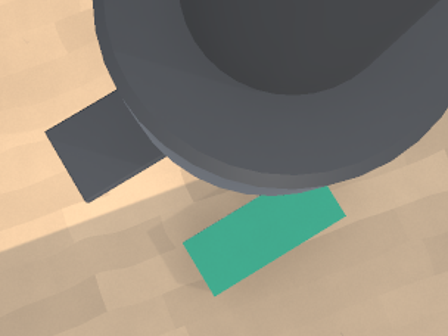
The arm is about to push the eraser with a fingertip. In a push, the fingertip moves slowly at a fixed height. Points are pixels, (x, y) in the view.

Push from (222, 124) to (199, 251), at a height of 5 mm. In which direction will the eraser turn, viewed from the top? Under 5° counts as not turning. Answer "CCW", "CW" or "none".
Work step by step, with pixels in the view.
In the view, it goes mostly down.
The center of mass is at (262, 229).
The push's line passes left of the center of mass.
Pushing down, left of the center of mass, turns it counterclockwise.
Answer: CCW
